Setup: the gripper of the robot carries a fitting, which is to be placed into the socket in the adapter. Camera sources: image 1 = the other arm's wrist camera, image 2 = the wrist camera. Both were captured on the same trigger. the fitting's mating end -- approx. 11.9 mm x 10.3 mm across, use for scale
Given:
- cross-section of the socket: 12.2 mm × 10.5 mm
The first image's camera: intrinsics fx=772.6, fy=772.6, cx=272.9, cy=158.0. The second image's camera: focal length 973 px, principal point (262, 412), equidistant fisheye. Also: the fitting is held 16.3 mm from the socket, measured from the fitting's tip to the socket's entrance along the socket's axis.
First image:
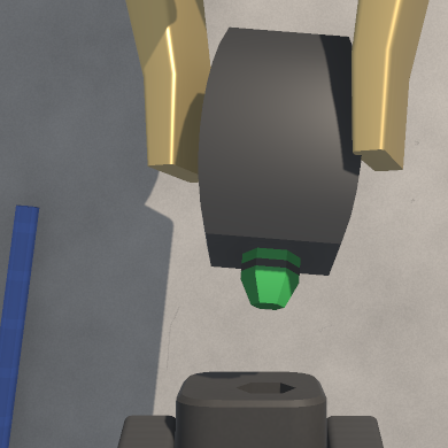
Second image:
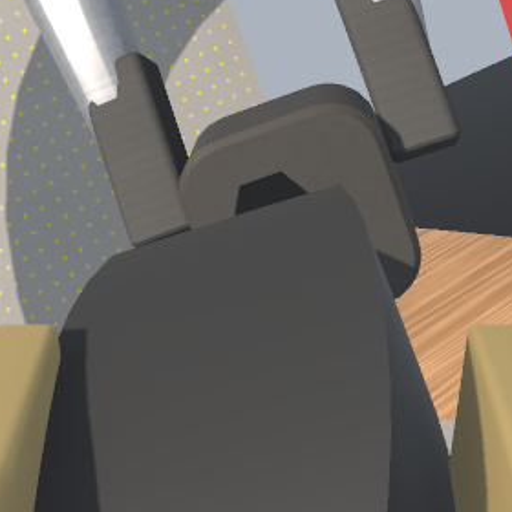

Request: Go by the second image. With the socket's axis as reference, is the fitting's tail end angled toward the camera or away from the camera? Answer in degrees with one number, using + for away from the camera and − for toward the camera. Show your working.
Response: If it were straight, the fitting would be seen about 20° from end-on
It's seen about 38° from end-on
Its tail end leans 38 - 20 = 18° away from the camera, so its tip points toward the camera
Final answer: 18

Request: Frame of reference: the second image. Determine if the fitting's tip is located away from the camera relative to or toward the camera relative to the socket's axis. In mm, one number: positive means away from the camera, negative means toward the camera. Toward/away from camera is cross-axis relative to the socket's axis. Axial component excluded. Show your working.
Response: The second image: tip at (262, 242), socket at (273, 213)
The first image: tip at (267, 306), socket at (266, 387)
Let g be the gap along the axis, d the offset away from the second image's camera, and s the offset to the right in the second image
s ≈ -1.0 mm
In the second image it looks 3.6 mm out along the axis: 0.31 g + 0.95 d + 0.01 s = 3.6
In the first image it looks 15.6 mm out along the axis: 0.98 g + 0.18 d + 0.09 s = 15.6
Solving: g = 16.3 mm, d = -1.5 mm
Final answer: -1.5

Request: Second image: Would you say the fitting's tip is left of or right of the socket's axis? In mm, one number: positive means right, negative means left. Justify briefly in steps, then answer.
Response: Tip at (262, 242), socket at (273, 213)
Gap along the axis ≈ 16.3 mm
Pushed straight in, it lands at (267, 201)
Its miss has a component of 7.3 px left
Scale that way ≈ 7.38 px/mm
Offset = 7.3 / 7.38 = 1.0 mm
Final answer: -1.0
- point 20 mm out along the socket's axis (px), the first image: (266, 286)
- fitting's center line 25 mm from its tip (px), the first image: (276, 189)
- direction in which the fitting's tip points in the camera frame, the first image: [-0.07, 0.92, -0.39]
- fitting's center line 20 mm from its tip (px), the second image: (263, 360)
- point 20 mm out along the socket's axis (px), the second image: (268, 266)
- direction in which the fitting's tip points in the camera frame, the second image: [0.00, -0.75, 0.67]
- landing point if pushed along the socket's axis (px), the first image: (267, 389)
